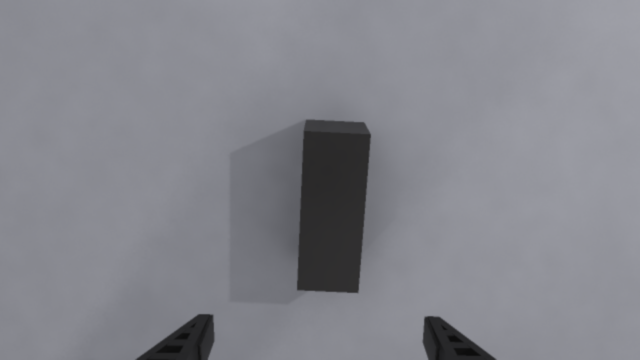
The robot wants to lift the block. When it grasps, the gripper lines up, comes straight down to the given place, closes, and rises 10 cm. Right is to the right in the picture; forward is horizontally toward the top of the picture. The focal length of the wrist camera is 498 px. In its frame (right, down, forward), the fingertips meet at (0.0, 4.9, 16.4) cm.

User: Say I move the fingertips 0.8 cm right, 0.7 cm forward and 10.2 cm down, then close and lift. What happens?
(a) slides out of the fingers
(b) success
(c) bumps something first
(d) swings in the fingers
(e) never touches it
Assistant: b
